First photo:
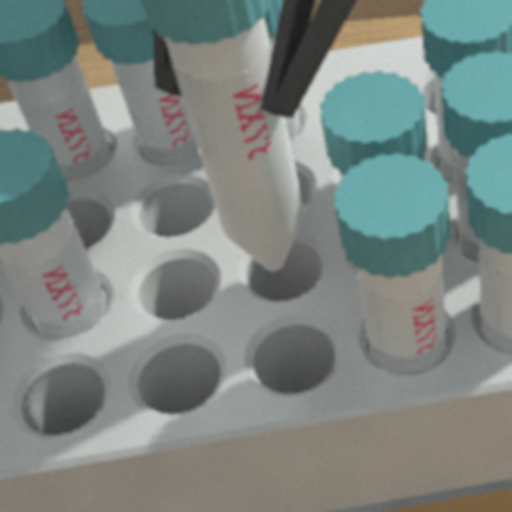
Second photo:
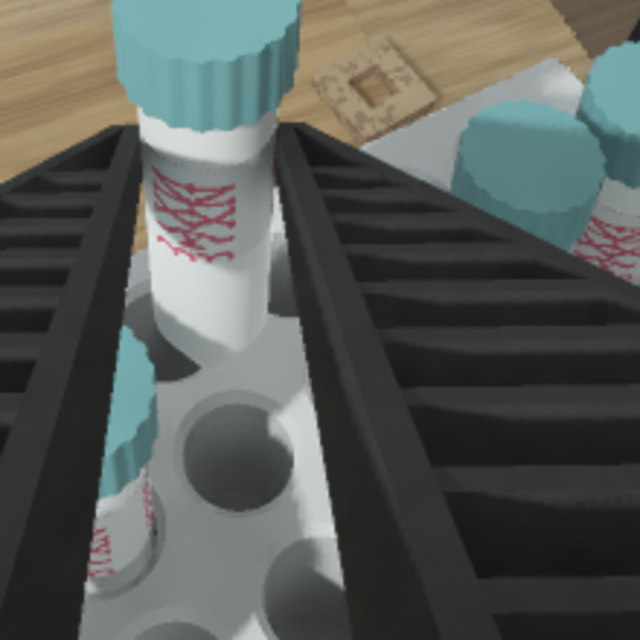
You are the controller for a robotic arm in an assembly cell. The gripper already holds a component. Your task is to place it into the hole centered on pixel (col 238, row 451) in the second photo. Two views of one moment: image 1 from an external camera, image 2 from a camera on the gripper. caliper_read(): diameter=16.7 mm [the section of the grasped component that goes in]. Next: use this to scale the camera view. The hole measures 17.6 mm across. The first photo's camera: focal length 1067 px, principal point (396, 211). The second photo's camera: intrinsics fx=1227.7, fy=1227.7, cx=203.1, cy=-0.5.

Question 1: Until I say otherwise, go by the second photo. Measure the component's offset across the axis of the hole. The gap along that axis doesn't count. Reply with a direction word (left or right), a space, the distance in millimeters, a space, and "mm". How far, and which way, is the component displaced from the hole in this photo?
left 4.2 mm
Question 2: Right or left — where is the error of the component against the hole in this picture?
Left
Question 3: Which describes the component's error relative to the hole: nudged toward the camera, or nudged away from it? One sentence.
It's nudged away from the camera.
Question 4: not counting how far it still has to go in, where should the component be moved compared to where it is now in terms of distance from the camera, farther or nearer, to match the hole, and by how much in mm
nearer, 8.8 mm
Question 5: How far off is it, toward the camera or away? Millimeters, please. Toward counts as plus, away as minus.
-8.8 mm
